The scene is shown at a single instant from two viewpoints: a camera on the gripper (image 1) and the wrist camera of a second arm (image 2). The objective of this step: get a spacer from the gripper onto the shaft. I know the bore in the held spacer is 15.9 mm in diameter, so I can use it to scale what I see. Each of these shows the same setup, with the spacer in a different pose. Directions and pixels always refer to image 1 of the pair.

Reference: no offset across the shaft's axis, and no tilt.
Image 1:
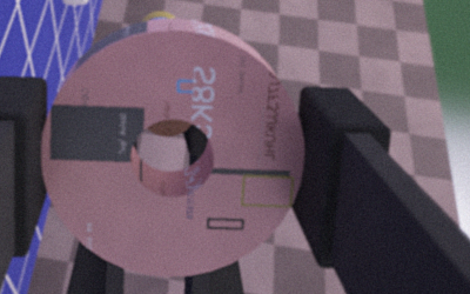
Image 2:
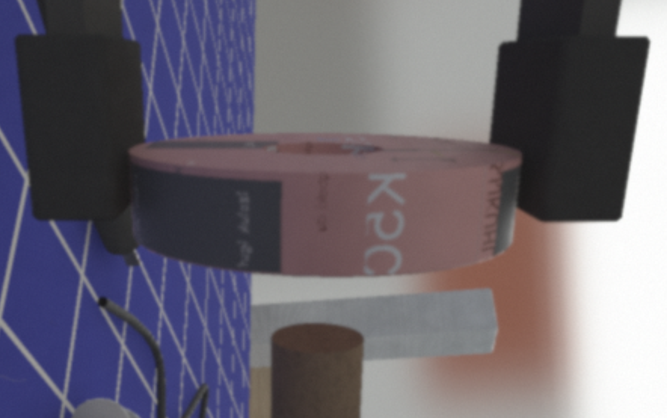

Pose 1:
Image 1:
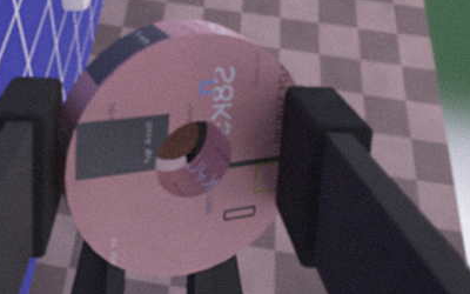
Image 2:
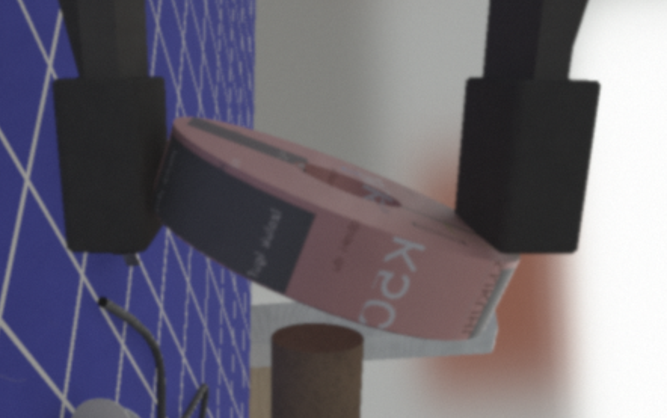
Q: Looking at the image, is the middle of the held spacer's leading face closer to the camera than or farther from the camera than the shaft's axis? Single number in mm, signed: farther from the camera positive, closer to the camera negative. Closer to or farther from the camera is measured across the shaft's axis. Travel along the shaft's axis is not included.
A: -4
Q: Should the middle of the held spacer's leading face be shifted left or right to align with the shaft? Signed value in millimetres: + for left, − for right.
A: 1
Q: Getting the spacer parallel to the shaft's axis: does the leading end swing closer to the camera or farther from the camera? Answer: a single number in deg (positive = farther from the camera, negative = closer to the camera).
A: 5
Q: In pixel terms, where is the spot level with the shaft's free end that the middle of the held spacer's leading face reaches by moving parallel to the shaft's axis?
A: (170, 116)

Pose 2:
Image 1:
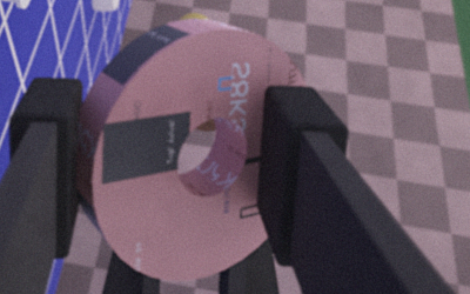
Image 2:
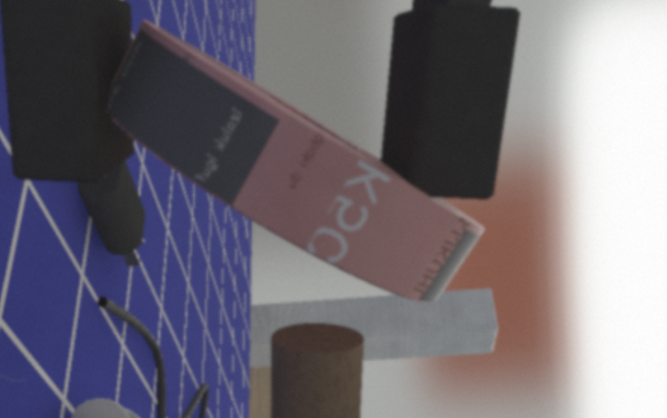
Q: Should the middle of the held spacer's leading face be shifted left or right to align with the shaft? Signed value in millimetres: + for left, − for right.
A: -6
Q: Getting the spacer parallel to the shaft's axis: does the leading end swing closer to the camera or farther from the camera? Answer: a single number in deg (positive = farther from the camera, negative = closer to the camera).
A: 5
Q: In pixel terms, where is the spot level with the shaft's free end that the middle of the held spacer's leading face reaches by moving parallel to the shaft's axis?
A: (181, 106)
